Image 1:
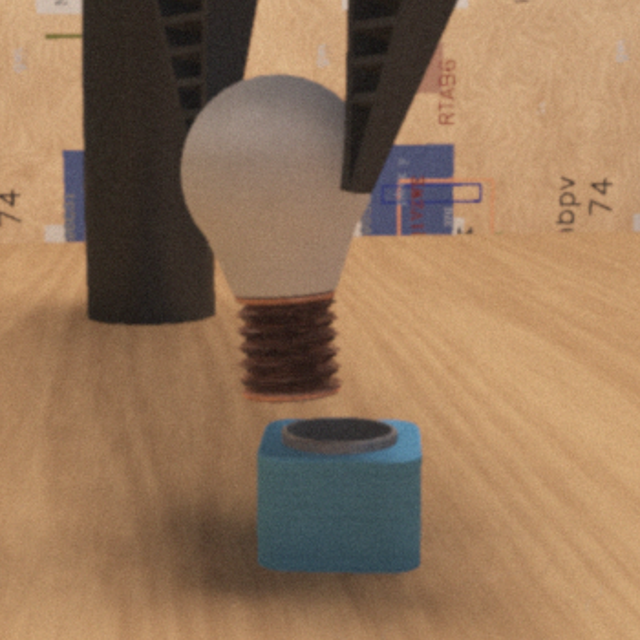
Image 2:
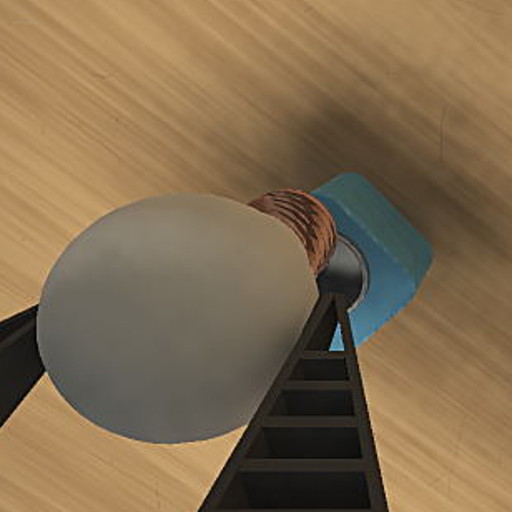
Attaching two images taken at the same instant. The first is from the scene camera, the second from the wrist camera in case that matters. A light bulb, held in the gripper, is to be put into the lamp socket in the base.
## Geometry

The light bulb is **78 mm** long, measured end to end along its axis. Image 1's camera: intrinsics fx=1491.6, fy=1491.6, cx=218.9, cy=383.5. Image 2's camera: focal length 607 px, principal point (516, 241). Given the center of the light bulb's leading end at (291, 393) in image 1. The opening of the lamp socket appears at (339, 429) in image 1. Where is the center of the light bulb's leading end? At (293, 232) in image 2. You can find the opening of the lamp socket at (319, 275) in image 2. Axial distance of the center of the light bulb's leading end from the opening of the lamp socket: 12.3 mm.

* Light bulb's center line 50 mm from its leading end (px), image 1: (278, 193)
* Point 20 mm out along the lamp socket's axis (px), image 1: (339, 353)
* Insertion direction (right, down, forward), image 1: [0.02, 0.98, 0.20]
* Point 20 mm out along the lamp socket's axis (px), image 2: (291, 302)
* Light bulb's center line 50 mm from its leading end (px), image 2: (205, 304)
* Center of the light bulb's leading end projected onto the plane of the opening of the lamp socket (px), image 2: (310, 219)
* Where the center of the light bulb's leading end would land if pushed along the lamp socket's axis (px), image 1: (291, 441)

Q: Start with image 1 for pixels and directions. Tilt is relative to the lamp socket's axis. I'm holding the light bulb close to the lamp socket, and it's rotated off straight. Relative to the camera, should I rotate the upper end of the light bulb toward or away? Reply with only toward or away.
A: toward

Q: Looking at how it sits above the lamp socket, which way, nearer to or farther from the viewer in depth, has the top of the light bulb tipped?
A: Away from the viewer

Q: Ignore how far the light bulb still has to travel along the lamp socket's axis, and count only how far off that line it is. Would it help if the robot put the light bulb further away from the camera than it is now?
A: Yes

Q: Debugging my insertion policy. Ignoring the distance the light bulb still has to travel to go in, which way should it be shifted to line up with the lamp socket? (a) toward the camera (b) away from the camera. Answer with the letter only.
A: b

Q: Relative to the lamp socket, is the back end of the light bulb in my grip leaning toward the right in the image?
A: No

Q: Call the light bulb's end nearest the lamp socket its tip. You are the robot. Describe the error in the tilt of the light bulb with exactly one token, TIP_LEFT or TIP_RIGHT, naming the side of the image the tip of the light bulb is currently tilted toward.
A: TIP_RIGHT

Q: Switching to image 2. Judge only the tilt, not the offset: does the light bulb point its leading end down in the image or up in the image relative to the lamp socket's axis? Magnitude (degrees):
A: Down, 1°

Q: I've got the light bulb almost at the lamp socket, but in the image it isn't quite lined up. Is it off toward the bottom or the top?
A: top

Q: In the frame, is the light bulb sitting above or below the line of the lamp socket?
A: Above

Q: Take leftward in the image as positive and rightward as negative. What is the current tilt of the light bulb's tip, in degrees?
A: 4°
